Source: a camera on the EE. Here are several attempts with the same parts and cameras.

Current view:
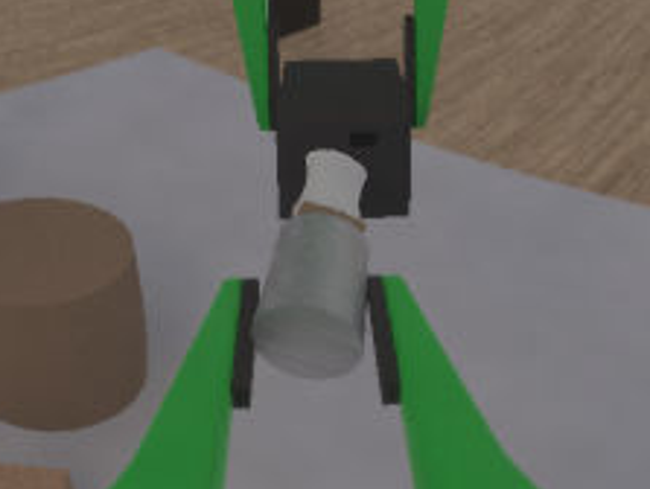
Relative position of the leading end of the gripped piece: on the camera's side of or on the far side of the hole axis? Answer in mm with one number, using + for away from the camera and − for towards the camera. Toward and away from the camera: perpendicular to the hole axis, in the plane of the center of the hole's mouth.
+0.1
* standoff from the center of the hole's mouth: 9.5 mm

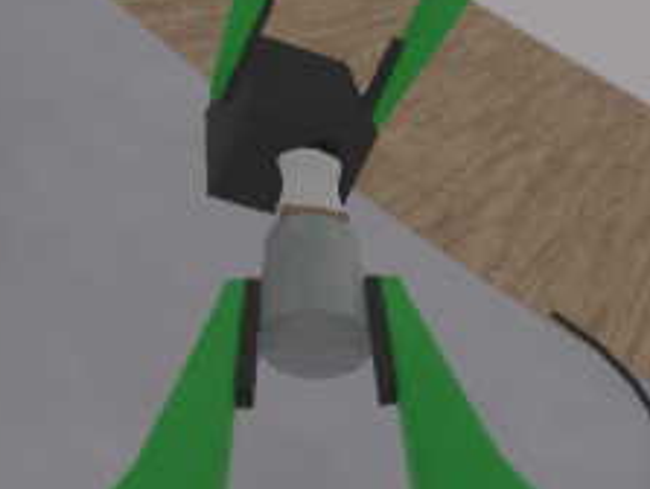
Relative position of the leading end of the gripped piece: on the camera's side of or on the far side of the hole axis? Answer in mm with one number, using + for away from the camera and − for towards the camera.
-2.5
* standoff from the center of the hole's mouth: 4.8 mm

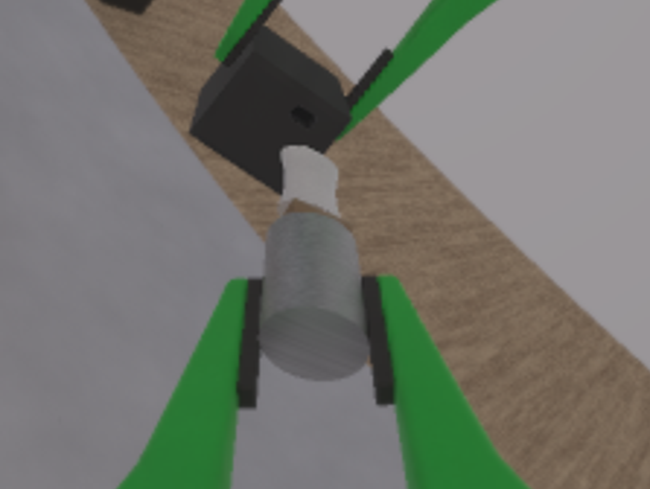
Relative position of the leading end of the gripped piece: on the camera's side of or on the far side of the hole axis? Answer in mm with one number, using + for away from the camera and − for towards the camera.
-0.2
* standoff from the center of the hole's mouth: 28.9 mm

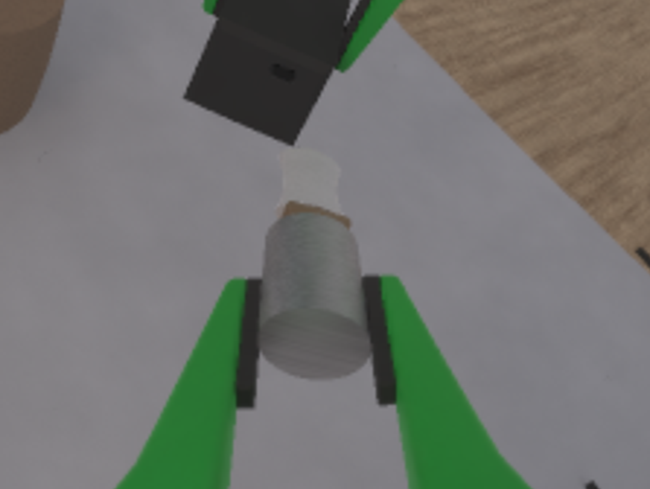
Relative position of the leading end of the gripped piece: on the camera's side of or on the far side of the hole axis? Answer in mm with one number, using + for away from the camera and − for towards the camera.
+1.2
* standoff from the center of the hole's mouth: 27.1 mm

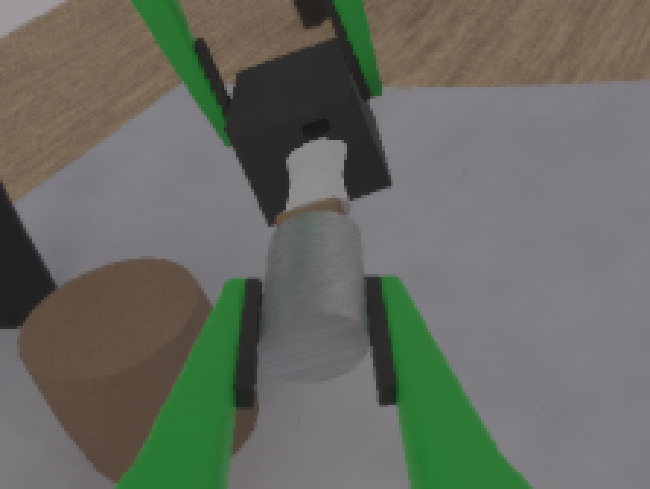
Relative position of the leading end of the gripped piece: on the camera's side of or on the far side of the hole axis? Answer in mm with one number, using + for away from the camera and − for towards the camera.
+0.2
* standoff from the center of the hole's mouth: 9.2 mm

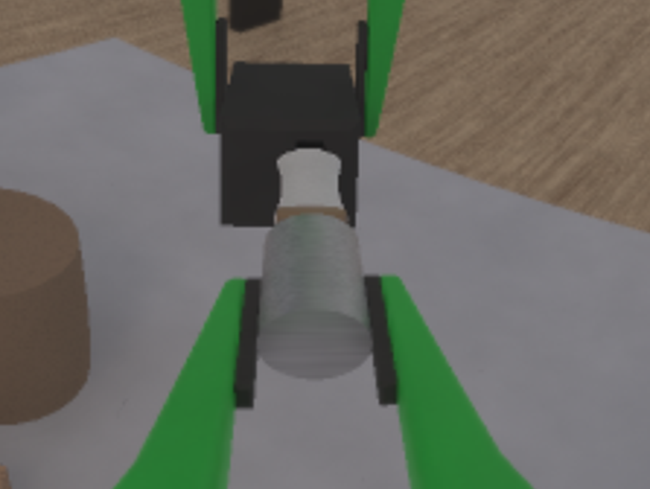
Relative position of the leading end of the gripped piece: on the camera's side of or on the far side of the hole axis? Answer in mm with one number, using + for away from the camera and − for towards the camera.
0.0
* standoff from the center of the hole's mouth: 3.0 mm

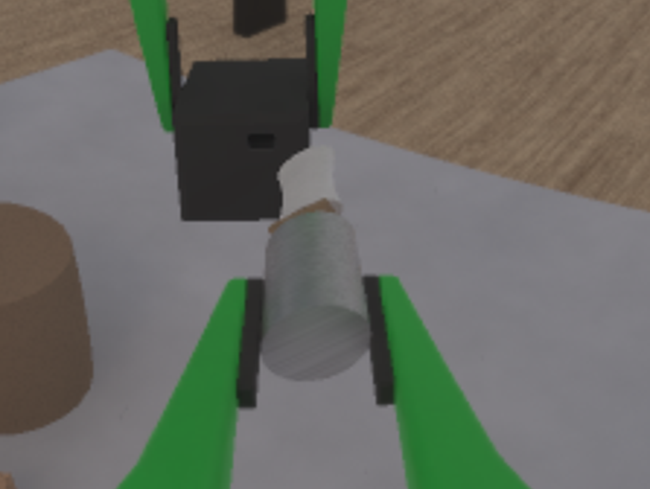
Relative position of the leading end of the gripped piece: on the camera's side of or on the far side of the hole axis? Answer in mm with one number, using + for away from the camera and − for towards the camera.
+0.3
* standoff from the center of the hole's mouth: 6.8 mm

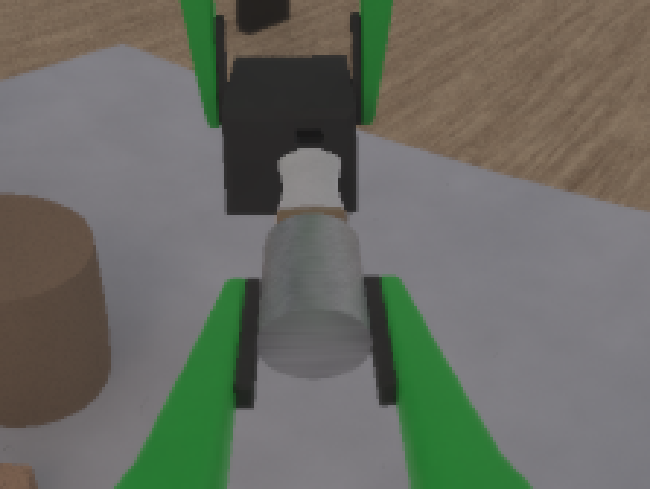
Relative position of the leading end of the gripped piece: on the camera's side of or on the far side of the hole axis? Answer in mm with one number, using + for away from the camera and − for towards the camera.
0.0
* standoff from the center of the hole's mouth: 10.7 mm
